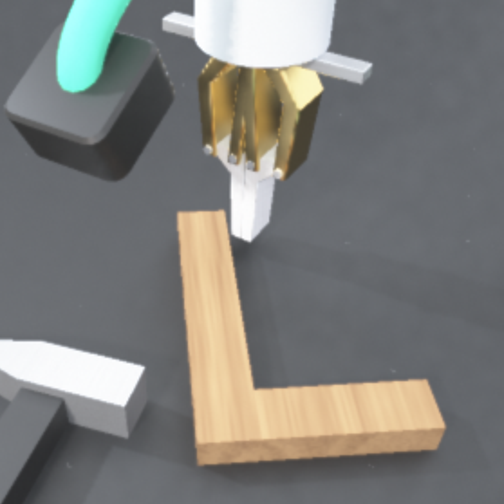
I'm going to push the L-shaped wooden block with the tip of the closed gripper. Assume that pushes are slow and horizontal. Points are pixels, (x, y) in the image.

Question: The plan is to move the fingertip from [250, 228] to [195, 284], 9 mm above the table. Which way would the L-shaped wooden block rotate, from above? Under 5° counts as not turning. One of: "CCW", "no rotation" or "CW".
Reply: CCW
